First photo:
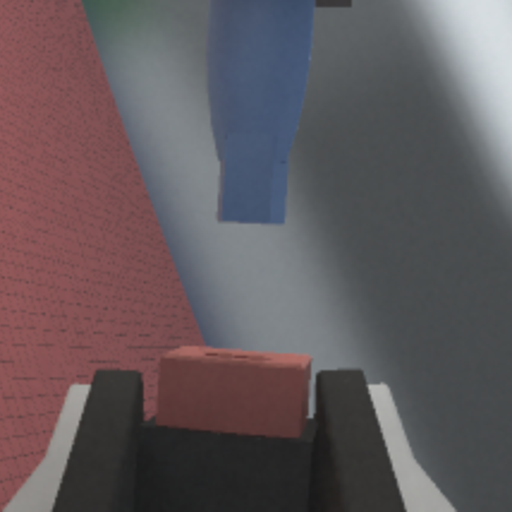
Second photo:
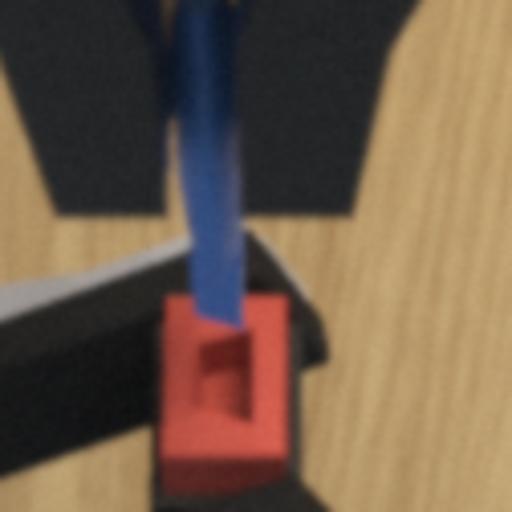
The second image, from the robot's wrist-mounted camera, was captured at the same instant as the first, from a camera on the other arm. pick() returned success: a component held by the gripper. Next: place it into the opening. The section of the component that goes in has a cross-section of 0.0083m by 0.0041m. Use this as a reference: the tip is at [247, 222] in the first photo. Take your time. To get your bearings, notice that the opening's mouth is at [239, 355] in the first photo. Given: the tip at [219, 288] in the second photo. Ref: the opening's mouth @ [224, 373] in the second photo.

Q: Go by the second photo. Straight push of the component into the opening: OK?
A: Yes. It's lined up and straight, so guide it straight in.
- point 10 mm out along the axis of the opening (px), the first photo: [244, 271]
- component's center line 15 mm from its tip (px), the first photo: [255, 97]
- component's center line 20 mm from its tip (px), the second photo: [212, 161]
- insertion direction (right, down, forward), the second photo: [0.00, 0.58, 0.82]
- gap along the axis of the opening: 15.7 mm
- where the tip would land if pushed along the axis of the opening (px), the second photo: [224, 373]
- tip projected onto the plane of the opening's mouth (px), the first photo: [239, 355]
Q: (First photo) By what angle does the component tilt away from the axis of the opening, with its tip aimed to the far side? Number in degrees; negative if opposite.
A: 0
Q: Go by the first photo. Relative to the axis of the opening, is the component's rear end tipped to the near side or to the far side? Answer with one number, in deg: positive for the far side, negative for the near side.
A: 0
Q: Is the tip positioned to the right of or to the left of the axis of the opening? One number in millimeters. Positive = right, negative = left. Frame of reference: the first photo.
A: 0.0
